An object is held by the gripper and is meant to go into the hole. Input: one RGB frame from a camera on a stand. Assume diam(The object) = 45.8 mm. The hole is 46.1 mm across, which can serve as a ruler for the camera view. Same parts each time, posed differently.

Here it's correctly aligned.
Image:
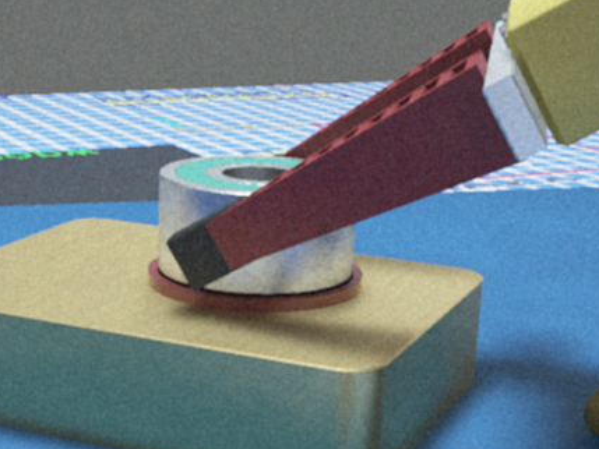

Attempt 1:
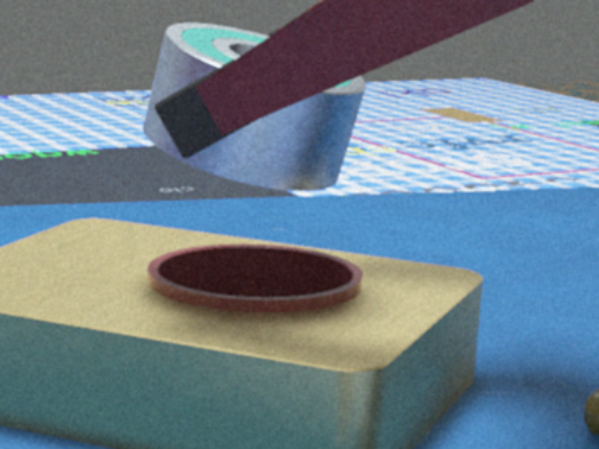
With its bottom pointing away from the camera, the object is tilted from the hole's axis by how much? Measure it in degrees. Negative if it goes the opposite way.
6
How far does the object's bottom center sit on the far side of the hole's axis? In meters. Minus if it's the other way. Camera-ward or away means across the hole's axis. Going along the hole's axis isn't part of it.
-0.0045

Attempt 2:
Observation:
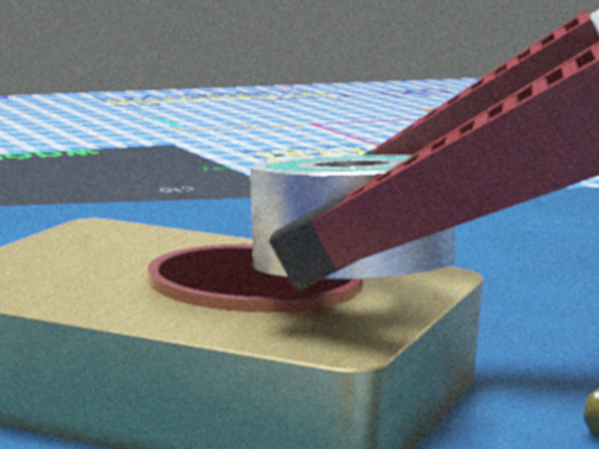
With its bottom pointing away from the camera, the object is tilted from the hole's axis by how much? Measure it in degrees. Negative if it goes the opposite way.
-6
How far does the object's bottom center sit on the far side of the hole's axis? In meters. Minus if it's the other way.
-0.0107

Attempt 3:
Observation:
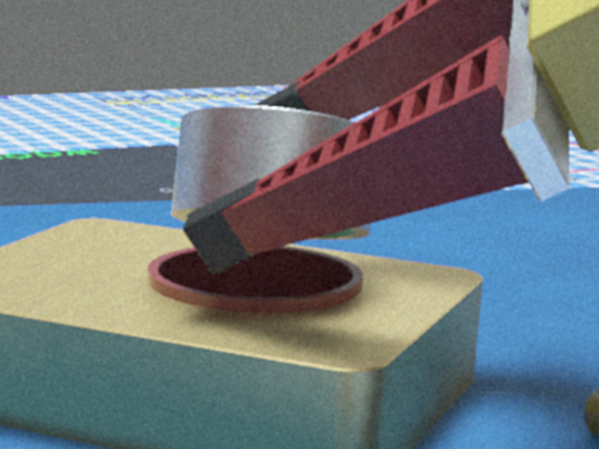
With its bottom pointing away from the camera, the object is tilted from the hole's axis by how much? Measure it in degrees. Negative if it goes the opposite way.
-20
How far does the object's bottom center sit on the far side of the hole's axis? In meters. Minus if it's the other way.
-0.0062
